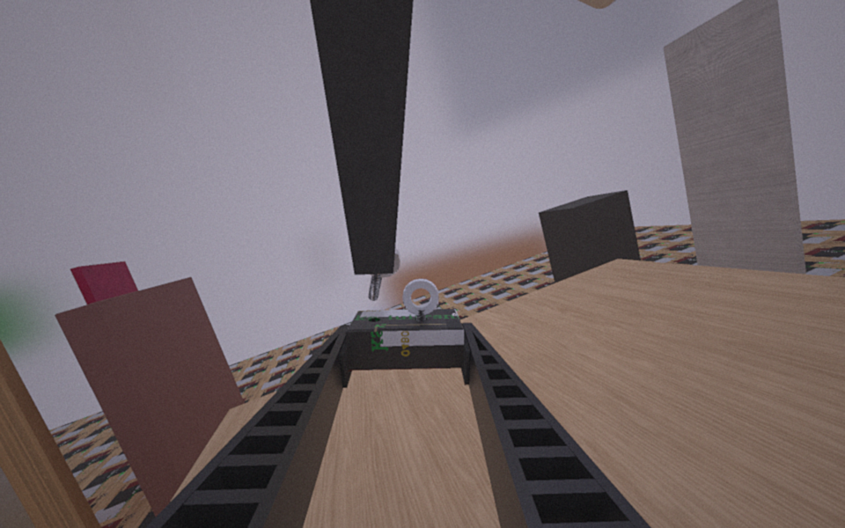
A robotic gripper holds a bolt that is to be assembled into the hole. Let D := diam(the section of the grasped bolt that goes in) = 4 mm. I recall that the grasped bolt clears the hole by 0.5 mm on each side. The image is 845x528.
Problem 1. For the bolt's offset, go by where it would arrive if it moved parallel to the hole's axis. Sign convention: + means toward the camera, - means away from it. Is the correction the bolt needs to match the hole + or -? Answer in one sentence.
The correction is -.

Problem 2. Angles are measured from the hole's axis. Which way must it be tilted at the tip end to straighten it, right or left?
right

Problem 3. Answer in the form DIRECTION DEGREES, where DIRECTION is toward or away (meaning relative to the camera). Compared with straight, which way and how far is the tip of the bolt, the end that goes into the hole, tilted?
away 31
